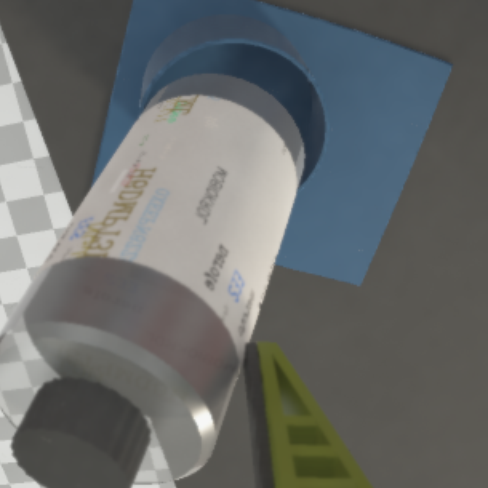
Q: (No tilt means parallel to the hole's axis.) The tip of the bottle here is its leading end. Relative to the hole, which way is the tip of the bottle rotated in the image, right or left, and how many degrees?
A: Right, 19 degrees
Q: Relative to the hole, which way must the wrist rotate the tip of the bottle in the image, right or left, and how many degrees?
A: Left, 19 degrees
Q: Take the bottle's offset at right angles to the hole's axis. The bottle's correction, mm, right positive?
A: 4 mm
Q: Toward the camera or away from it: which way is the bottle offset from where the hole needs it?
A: Toward
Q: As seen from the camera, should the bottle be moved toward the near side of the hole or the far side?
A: far
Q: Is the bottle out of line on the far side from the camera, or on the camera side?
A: On the camera side, 1 mm.
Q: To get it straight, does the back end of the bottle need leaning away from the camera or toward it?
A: Toward the camera
